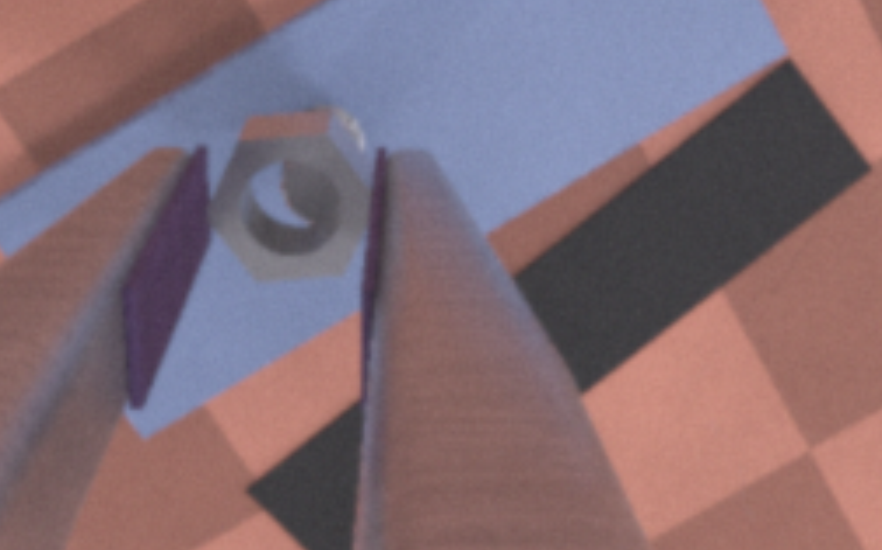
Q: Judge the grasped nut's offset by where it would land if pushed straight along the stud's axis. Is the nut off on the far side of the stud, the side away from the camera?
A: No

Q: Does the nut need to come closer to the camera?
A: No.

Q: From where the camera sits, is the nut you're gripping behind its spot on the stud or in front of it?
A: In front

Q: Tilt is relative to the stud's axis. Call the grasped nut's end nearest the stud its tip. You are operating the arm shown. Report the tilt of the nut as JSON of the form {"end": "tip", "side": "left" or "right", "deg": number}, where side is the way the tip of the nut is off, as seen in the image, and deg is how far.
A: {"end": "tip", "side": "right", "deg": 4.4}

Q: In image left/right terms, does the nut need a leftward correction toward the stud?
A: No
